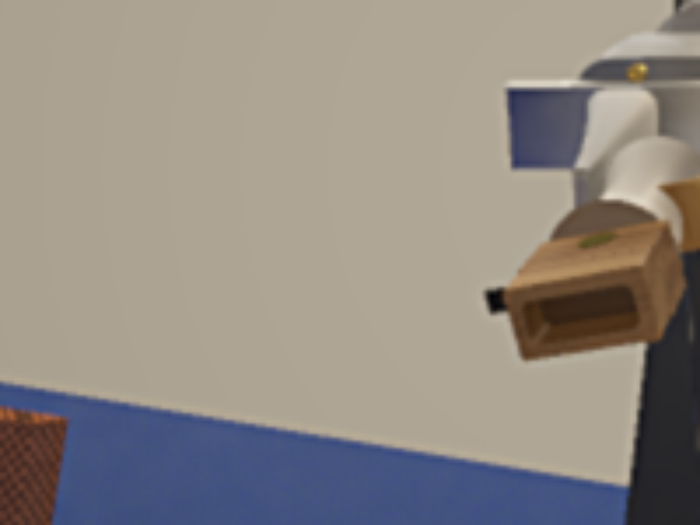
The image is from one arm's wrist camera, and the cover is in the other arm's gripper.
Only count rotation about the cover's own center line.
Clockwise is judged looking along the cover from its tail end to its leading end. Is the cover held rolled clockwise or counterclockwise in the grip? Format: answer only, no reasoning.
Clockwise
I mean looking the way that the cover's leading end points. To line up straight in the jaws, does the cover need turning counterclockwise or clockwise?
Counterclockwise
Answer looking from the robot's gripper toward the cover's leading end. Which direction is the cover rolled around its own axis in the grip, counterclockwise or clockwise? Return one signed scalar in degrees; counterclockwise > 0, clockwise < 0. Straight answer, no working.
-12
